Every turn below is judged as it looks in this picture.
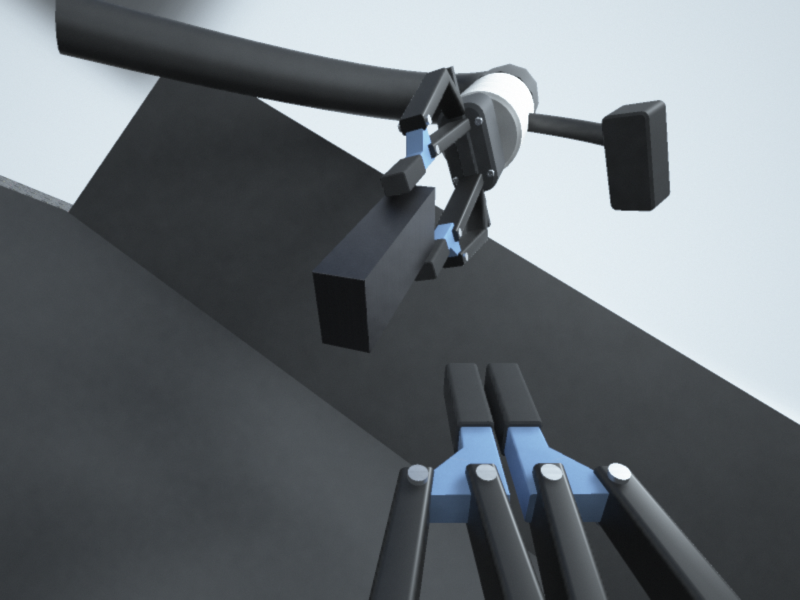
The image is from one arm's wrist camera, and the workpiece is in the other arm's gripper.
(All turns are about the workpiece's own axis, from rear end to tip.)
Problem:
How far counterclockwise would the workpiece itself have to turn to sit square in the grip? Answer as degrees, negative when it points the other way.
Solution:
+17
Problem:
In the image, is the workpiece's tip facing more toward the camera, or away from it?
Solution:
Toward
